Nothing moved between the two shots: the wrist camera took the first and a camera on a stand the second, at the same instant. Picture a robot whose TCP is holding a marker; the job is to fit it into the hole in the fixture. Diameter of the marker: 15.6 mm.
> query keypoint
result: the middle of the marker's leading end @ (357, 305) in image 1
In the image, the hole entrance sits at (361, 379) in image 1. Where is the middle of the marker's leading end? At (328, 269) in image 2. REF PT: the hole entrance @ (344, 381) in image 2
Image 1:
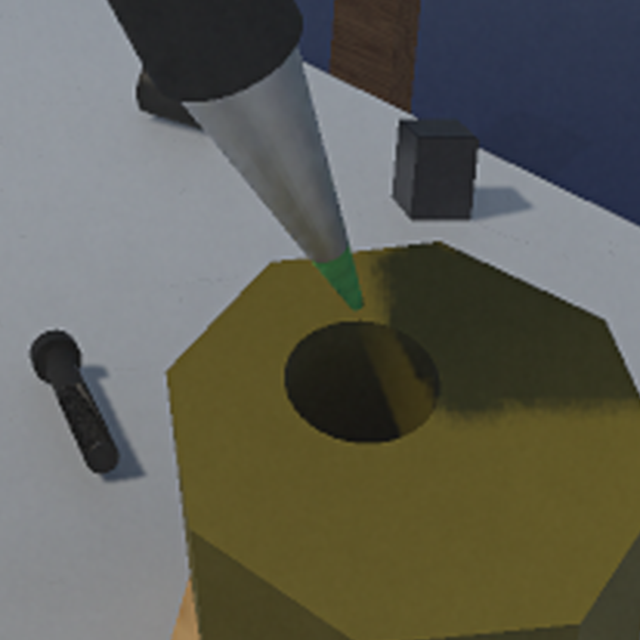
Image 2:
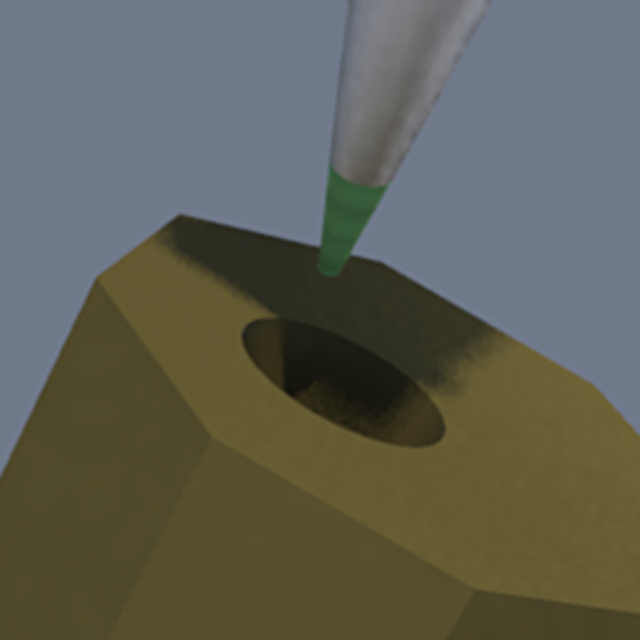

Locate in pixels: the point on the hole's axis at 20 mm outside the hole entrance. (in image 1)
(361, 253)
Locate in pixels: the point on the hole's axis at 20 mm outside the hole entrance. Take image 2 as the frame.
(472, 141)
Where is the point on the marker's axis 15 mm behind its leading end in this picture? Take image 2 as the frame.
(383, 98)
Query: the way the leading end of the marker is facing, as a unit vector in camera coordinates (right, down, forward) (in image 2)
[-0.27, 0.68, 0.68]
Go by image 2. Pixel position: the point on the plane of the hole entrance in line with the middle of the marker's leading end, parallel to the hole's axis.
(288, 345)
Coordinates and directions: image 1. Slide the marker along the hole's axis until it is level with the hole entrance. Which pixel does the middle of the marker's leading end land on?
(357, 344)
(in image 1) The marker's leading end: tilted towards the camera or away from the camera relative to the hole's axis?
Towards
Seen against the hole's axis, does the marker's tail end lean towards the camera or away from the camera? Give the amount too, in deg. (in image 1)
2° away
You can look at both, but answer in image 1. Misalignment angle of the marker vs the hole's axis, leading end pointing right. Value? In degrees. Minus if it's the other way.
19
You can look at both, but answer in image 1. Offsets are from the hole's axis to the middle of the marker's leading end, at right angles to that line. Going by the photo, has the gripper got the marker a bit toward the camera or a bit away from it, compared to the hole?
A bit away from the camera, 4.8 mm.
